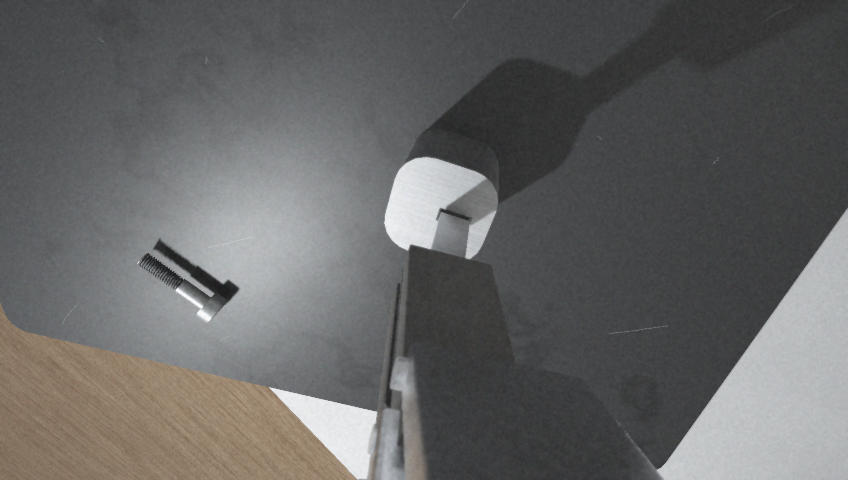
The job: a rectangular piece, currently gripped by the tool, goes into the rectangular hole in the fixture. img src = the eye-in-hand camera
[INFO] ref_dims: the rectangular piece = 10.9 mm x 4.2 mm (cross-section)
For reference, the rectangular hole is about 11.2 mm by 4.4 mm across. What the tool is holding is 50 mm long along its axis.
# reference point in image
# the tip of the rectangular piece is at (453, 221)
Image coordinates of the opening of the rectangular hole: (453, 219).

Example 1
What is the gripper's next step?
It's lined up and straight, so slide it straight in.
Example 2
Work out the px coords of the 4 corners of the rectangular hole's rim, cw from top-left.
(441, 209), (470, 218), (466, 228), (437, 219)
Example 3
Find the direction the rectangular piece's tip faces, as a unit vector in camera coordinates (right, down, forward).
[0.14, -0.50, 0.86]
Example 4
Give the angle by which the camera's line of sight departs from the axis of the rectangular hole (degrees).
27°
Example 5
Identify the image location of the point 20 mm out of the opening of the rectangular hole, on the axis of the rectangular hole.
(448, 246)
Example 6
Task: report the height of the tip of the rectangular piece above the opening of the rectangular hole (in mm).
1.9 mm
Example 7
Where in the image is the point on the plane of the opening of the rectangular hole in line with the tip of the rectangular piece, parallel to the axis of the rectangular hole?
(454, 219)
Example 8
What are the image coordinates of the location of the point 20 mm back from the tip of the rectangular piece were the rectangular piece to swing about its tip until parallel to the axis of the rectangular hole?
(448, 250)
